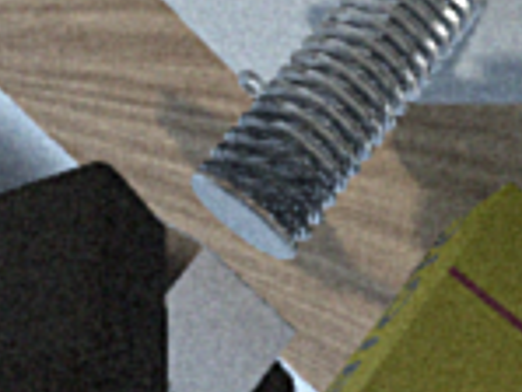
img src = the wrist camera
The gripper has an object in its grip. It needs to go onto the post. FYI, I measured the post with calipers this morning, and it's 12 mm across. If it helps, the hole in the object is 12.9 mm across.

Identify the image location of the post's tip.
(239, 220)
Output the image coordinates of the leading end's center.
(202, 269)
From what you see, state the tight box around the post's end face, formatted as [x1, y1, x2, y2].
[189, 177, 291, 261]
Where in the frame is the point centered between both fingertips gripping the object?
(152, 307)
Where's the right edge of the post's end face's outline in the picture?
(290, 260)
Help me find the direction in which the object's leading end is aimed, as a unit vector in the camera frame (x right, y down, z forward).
[0.62, -0.77, 0.16]
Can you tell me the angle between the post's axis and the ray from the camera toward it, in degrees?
77.4°
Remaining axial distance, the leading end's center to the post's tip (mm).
6 mm
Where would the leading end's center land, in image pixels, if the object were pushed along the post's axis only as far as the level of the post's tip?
(241, 221)
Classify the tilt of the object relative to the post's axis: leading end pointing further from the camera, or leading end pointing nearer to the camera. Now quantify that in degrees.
Nearer, 0.1°
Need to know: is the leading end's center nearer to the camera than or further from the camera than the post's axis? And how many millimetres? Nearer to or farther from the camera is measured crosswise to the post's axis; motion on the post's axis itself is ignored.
0 mm
